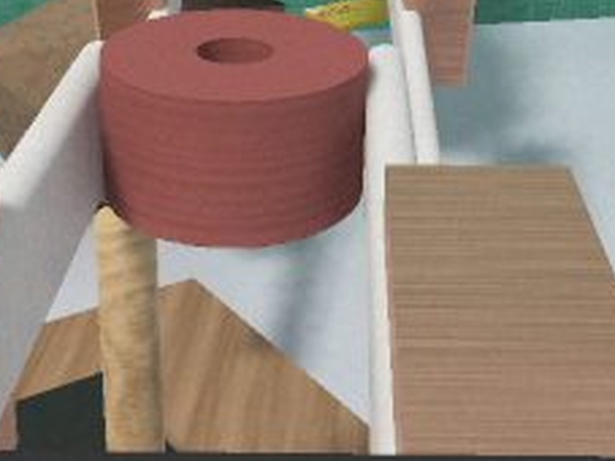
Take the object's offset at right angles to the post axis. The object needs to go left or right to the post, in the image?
Left

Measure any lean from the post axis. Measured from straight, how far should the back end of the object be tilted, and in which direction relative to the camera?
2°, away from the camera

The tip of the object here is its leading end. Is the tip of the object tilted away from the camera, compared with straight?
Yes

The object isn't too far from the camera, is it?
No, it isn't.

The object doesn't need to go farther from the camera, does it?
Yes, it does.
